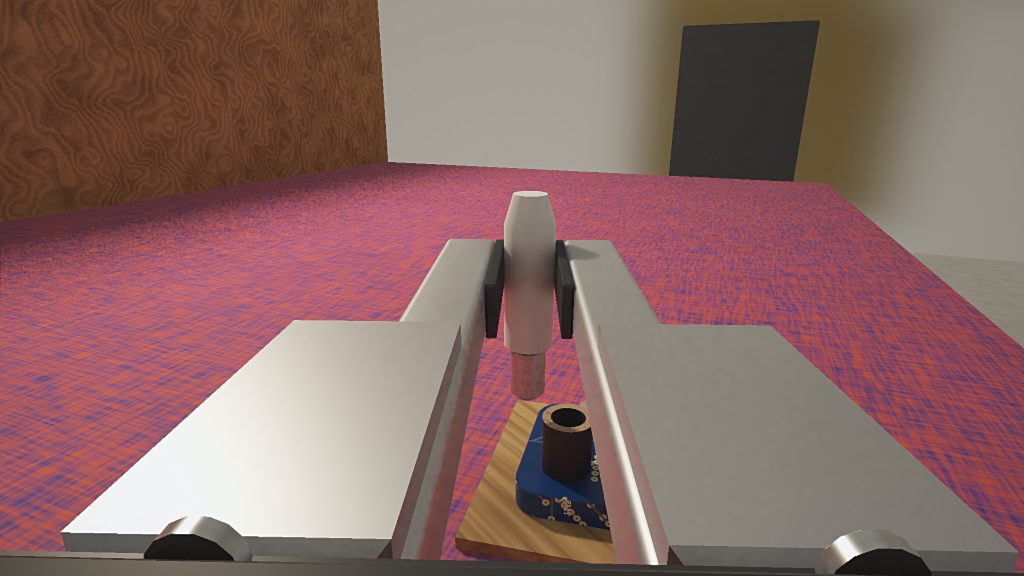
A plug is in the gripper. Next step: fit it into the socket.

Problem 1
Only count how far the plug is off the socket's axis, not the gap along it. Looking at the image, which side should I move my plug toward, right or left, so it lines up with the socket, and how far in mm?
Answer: Right, 10.5 mm
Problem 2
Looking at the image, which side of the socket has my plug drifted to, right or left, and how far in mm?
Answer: Left, 10.5 mm
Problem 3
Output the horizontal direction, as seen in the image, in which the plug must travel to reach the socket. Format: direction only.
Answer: right
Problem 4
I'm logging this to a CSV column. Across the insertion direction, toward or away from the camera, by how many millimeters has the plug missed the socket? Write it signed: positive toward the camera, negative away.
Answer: 1.0
